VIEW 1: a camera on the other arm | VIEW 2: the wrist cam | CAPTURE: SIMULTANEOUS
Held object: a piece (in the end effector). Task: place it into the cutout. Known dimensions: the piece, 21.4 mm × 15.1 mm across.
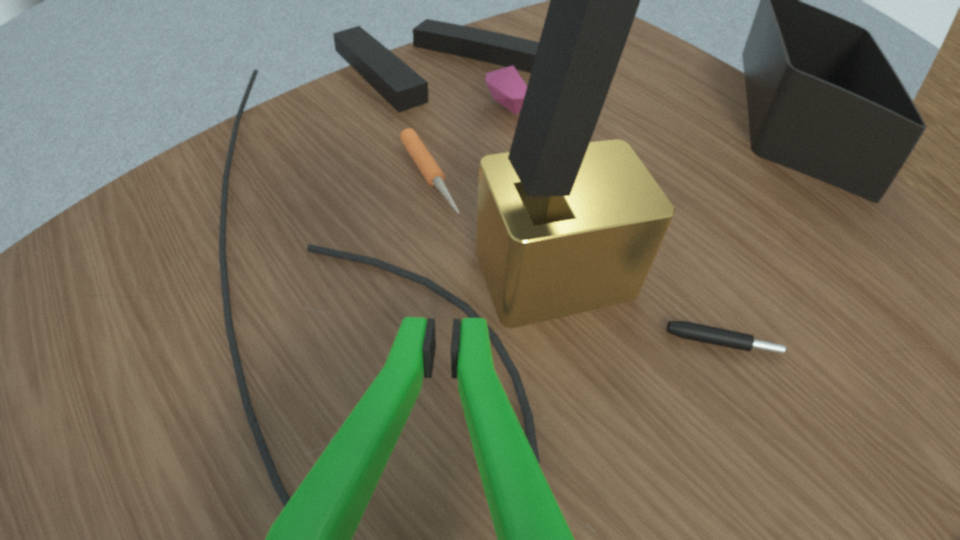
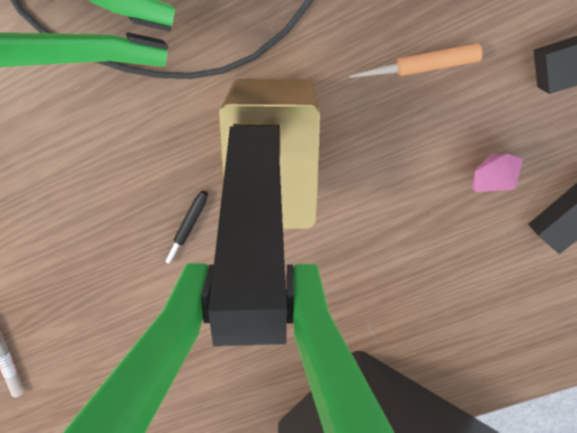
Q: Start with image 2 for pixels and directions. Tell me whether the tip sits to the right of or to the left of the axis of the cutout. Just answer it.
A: Left
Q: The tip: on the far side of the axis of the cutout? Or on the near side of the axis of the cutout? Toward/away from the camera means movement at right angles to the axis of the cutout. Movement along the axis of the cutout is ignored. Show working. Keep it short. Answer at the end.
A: Image 2: tip at [254, 141], cutout at [256, 140]
Image 1: tip at [538, 176], cutout at [544, 200]
Let g be the gap along the axis, d the offset away from image 2's camera, and s the offset to the right in image 2
s ≈ -1.0 mm
In image 2 it looks 0.6 mm out along the axis: 0.34 g + 0.94 d + 0.01 s = 0.6
In image 1 it looks 7.6 mm out along the axis: 0.73 g + 0.17 d + 0.66 s = 7.6
Solving: g = 12.2 mm, d = -3.8 mm
Answer: Near side
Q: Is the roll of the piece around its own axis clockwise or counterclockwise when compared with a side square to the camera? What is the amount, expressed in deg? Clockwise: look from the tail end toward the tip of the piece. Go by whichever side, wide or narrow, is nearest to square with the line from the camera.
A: Counterclockwise, 4 degrees
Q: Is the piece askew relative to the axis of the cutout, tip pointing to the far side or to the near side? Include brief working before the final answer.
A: Tip at [254, 141]
50 mm back along its center line: [252, 207]
If it were straight, that would be at [245, 187]
The difference has a component of 19.1 px to the far side
At about 2.45 px/mm, that's 19.1 / 2.45 = 7.8 mm
Its tail end leans asin(7.8 / 50) = 9° that way, so its tip points to the near side
Answer: Near side
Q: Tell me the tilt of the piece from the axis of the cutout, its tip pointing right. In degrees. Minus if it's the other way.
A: -5
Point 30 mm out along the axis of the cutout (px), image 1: [555, 132]
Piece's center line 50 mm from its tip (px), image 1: [580, 41]
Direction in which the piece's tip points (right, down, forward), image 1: [-0.19, 0.68, 0.70]
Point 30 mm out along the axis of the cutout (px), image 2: [252, 164]
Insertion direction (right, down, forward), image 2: [0.00, -0.47, 0.88]
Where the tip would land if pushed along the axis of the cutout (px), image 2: [256, 132]
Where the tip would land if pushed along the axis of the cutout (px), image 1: [534, 202]
